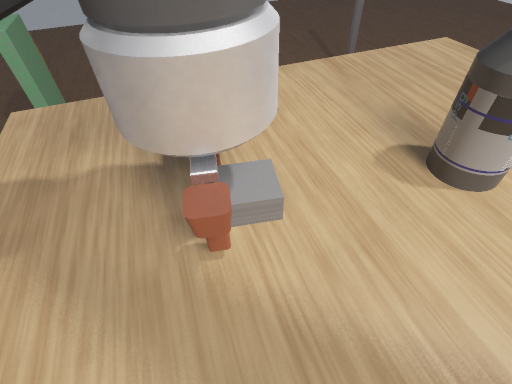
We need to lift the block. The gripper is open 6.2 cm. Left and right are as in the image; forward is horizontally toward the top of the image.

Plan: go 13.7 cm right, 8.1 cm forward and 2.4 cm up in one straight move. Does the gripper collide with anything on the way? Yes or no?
Yes
